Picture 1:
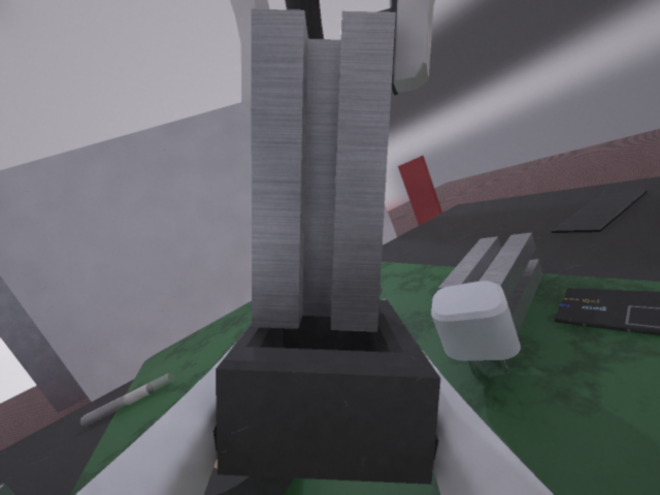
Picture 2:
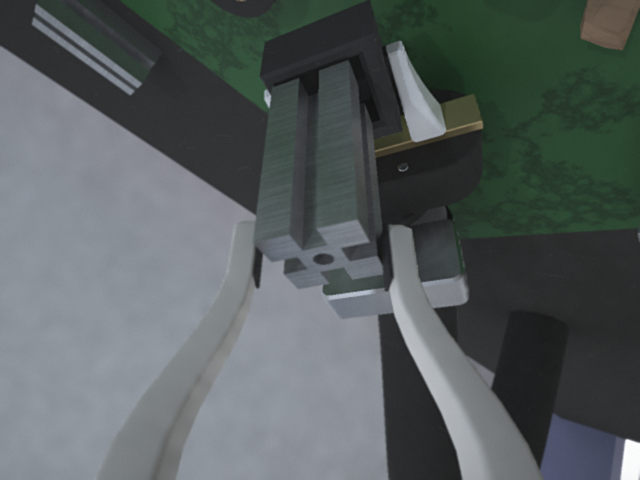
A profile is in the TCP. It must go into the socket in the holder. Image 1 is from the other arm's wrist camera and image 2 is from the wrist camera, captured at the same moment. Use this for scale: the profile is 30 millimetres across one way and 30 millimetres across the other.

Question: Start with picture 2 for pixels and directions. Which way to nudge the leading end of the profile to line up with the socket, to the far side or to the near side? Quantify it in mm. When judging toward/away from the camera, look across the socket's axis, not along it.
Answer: far side, 1.3 mm
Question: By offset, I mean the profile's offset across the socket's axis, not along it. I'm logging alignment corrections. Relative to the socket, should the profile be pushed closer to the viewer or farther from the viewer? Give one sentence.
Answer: It should be pushed farther from the viewer.
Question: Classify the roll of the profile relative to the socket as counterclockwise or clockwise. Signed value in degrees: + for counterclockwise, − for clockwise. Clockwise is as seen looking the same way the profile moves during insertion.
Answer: 0
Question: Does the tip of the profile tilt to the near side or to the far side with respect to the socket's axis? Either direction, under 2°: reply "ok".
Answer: ok
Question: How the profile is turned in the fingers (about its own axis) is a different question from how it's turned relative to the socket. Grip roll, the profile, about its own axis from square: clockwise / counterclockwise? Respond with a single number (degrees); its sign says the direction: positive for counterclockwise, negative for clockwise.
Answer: 24
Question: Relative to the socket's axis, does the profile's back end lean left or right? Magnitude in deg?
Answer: 0°
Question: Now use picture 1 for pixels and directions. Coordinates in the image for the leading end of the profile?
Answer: (318,307)
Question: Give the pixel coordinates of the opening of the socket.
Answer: (326,318)
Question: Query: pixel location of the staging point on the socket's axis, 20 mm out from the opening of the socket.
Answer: (328,250)
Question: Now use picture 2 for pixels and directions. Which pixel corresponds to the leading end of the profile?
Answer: (324,106)
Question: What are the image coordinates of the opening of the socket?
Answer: (332,105)
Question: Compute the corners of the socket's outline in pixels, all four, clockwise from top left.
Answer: (280,86), (358,57), (380,123), (312,144)
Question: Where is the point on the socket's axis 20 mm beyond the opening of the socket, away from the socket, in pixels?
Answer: (333,140)
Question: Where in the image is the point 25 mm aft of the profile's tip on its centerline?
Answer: (324,152)
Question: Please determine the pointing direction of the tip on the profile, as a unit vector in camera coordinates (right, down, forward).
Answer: [0.01, -0.83, 0.56]
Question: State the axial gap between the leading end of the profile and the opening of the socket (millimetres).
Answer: 2.4 mm
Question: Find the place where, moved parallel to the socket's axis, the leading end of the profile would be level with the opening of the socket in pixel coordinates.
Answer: (324,102)
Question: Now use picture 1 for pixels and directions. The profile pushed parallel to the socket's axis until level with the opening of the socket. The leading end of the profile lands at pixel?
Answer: (317,315)
